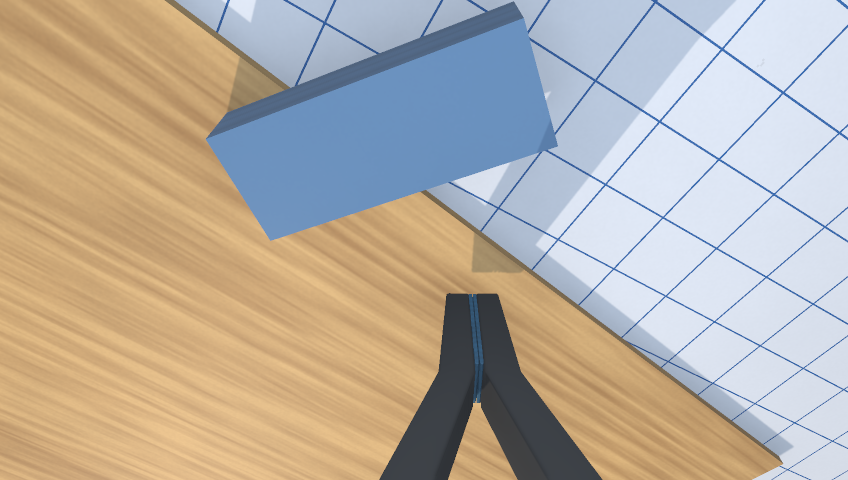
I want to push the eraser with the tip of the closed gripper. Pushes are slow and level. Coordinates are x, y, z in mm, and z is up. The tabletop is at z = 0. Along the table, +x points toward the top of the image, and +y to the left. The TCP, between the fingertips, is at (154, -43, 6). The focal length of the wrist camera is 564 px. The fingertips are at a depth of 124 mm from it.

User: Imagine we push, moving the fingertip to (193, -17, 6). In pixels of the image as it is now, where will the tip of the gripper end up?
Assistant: (339, 148)

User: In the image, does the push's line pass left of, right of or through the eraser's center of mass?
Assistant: Left of it

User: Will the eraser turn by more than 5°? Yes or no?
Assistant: Yes
